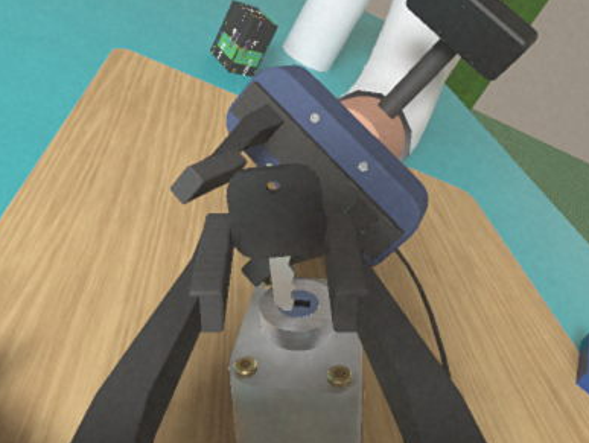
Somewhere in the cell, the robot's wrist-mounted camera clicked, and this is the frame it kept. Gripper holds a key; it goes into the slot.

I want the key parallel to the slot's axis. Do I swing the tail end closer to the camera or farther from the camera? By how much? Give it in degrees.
Closer, 5 degrees

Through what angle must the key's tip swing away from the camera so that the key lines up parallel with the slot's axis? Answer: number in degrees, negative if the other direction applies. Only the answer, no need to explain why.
5

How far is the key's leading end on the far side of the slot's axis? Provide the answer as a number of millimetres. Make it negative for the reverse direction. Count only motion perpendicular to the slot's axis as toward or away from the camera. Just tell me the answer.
-5.2

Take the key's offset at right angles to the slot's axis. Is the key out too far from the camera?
No

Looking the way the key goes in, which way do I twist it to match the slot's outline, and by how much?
Clockwise, 10°

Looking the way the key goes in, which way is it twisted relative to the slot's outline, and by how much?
Counterclockwise, 10°

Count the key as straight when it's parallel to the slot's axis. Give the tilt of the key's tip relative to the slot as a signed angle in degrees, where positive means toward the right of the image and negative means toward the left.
+3°

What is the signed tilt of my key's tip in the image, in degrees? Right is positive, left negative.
3°

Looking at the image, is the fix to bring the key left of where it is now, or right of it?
The fix is to bring it right.

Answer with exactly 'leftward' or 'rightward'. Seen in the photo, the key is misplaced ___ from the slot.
leftward

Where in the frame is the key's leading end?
[287, 307]

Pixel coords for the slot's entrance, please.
[298, 303]

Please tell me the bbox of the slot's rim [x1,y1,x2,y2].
[285, 299, 311, 307]

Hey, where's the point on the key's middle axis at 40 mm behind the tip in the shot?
[273, 187]

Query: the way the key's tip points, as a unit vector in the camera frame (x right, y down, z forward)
[0.11, 0.96, 0.24]

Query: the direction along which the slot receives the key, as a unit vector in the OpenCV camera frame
[0.05, 0.94, 0.33]

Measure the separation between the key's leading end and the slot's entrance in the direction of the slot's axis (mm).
2.7 mm
